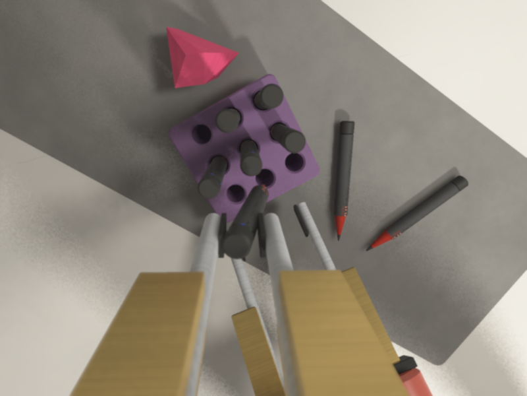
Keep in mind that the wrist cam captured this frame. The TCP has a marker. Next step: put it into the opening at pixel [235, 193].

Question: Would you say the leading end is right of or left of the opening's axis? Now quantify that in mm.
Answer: right, 20 mm
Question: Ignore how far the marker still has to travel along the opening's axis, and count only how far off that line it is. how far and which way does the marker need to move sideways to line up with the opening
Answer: 20 mm left
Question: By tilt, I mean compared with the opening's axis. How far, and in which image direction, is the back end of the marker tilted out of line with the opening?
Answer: 9° to the left
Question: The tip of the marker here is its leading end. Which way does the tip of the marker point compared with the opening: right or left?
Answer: Right
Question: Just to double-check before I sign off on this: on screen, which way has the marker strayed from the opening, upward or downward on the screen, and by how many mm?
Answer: Upward, 11 mm
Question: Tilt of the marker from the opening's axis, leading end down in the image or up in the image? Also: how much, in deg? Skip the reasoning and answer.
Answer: 0°
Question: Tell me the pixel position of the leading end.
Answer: (263, 185)
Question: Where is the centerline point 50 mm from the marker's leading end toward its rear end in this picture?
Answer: (254, 205)
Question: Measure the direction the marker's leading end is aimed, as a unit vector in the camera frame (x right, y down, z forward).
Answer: [0.10, -0.27, 0.96]
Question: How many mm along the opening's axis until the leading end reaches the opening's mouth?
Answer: Unclear from nearly end-on: roughly 12 to 38 mm. A side view would settle it.
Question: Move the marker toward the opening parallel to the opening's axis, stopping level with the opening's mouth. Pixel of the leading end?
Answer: (262, 179)
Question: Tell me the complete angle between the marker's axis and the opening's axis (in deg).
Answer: 9°
